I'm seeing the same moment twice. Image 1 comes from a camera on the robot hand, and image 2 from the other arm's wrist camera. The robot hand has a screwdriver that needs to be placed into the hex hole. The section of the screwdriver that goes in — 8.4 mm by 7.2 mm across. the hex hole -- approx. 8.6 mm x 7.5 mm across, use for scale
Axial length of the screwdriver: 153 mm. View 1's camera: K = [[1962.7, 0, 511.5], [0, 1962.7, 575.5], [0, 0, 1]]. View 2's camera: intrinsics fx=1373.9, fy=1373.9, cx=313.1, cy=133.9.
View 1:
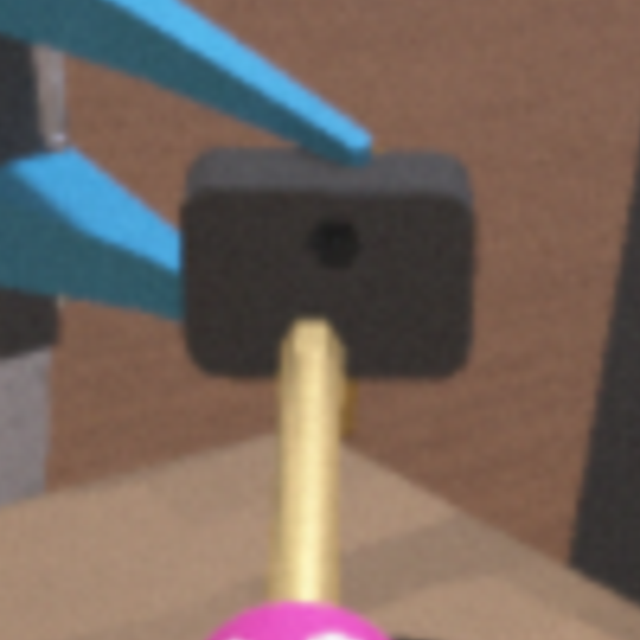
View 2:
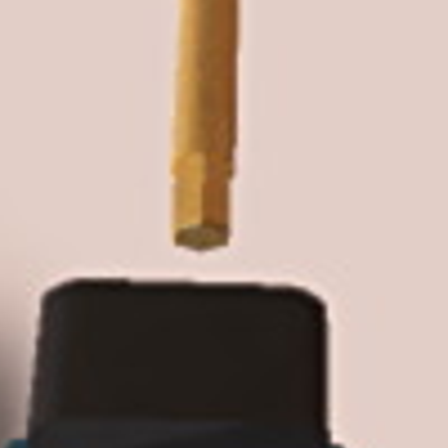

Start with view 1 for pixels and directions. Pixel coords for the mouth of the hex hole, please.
(333, 243)
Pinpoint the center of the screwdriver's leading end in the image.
(311, 344)
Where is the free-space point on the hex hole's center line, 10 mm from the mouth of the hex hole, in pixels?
(333, 271)
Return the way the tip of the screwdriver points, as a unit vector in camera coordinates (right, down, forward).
[-0.07, -0.54, 0.84]
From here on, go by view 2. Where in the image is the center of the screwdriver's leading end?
(200, 238)
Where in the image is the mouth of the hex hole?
(123, 365)
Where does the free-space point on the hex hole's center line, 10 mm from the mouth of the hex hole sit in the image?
(128, 290)
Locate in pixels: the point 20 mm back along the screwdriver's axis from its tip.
(205, 107)
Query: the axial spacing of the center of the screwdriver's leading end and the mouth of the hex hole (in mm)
15.9 mm
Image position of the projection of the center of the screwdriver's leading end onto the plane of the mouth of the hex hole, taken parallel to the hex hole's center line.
(195, 356)
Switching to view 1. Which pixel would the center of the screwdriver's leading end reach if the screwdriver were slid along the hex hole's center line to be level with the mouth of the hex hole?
(313, 297)
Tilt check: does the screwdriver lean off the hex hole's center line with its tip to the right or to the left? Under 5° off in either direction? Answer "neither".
neither
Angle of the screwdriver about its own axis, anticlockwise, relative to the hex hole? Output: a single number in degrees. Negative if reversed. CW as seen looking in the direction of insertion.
-0.2
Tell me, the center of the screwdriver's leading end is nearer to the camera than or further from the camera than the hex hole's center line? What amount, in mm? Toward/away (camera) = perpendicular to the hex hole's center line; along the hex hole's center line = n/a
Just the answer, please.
Further, 8.6 mm
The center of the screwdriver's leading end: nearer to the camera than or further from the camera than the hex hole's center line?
Further
